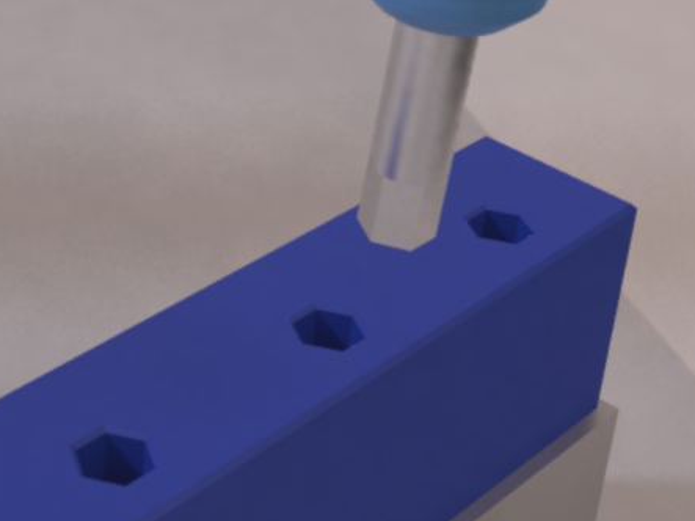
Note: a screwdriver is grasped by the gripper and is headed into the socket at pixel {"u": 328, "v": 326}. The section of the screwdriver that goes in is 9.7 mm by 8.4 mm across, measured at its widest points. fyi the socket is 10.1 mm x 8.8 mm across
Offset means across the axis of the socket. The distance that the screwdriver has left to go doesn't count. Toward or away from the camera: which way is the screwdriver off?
Toward the camera
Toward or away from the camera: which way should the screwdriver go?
Away from the camera
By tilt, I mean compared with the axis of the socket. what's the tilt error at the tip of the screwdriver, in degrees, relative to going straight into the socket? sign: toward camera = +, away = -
-2°
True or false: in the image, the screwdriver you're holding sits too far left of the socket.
False
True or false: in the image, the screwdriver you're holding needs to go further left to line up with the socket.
True
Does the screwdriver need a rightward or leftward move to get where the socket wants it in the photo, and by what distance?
Leftward, 7.0 mm
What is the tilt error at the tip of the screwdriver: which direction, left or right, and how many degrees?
Left, 4°
